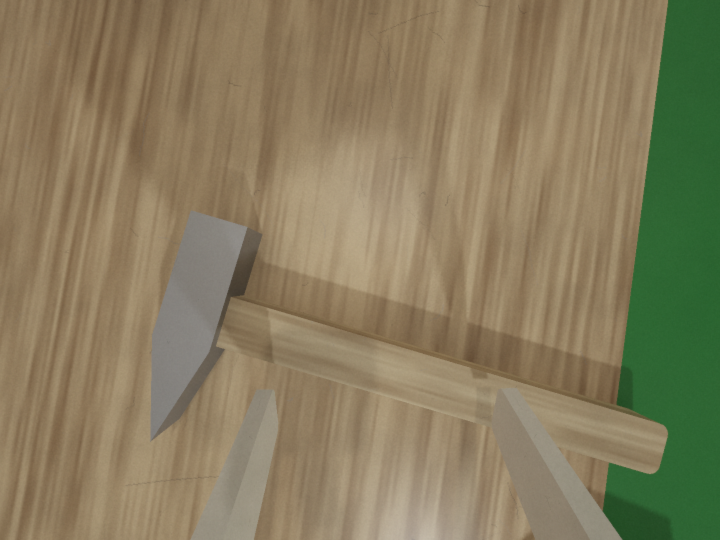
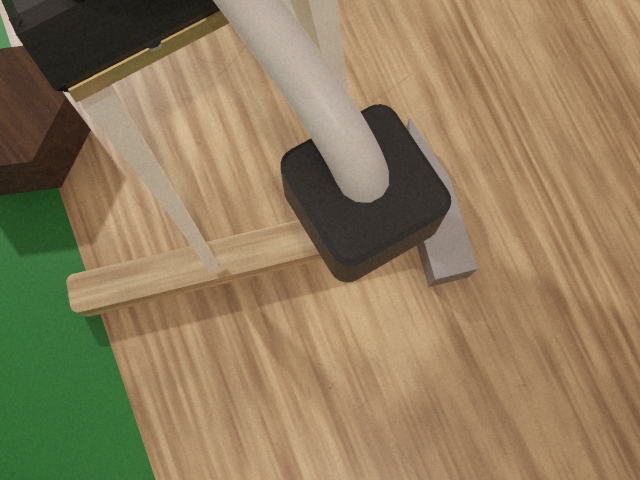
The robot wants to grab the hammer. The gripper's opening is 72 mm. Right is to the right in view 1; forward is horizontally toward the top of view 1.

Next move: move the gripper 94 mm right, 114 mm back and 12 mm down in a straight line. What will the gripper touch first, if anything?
The hexagonal wooden block
